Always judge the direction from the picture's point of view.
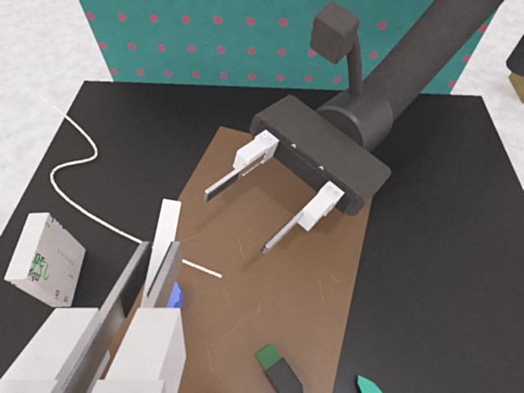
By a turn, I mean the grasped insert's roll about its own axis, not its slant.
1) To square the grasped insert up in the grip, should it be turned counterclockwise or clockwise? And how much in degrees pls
17 degrees counterclockwise
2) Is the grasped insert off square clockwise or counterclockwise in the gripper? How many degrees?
17 degrees clockwise
